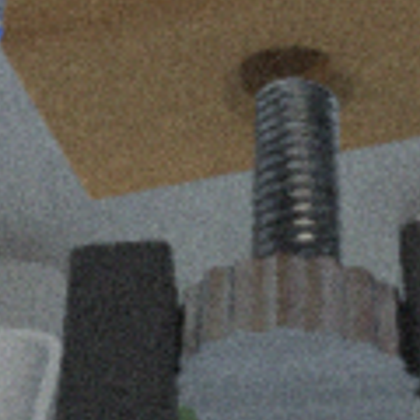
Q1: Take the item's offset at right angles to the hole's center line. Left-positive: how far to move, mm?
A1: 1 mm
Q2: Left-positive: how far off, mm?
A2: -1 mm
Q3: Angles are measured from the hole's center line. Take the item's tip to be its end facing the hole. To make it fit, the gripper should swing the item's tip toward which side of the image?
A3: Left
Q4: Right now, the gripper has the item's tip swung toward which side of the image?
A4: Right
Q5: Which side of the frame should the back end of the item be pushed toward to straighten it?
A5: Right
